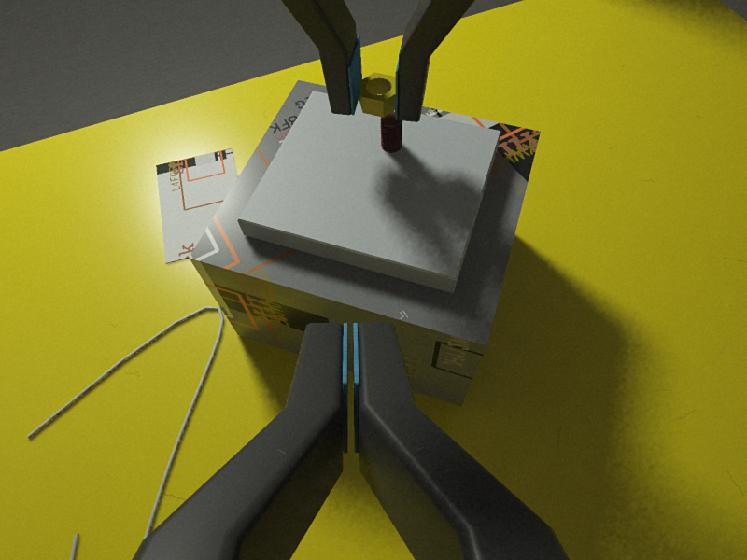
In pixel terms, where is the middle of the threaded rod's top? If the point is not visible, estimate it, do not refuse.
x=391, y=118

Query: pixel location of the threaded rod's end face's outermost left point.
x=380, y=118

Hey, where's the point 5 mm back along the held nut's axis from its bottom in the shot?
x=379, y=93

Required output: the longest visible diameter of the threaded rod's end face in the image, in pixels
22

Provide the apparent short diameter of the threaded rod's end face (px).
15

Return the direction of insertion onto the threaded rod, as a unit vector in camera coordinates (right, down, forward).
[0.03, 0.50, 0.87]

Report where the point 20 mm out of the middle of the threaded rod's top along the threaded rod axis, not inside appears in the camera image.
x=391, y=79

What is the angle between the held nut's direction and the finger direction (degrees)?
1

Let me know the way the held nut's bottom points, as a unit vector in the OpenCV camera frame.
[0.03, 0.51, 0.86]

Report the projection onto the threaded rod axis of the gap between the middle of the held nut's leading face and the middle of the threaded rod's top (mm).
7.1

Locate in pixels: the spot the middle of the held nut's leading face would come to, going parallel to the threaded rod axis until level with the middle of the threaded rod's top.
x=379, y=116

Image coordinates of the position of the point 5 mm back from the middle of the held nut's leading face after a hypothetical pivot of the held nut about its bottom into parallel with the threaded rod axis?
x=379, y=93

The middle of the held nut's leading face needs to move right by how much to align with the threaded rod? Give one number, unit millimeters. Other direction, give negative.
5.2

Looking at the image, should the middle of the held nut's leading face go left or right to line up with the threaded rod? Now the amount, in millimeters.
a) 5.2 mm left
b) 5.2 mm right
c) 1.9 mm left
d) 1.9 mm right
b

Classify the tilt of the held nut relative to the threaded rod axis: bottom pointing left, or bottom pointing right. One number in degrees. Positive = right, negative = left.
0

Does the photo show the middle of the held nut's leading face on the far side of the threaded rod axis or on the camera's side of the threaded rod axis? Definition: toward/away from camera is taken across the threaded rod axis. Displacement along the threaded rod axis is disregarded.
far side

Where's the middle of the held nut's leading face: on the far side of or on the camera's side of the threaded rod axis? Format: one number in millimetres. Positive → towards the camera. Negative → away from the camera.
-1.5
